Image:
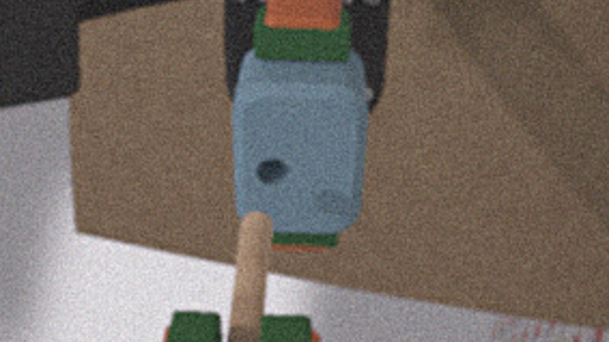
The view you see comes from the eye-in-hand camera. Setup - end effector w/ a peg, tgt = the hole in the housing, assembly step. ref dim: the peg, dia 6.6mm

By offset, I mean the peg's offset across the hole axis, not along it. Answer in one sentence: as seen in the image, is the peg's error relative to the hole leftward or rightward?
Its error is leftward.
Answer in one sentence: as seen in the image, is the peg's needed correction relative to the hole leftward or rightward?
Its needed correction is rightward.
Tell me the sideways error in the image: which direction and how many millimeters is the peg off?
Left, 2.2 mm
